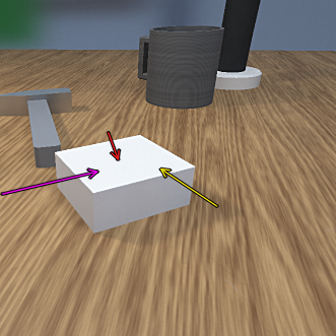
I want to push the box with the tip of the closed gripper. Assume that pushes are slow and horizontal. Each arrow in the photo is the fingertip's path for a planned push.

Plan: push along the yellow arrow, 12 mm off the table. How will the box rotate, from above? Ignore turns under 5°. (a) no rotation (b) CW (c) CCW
c
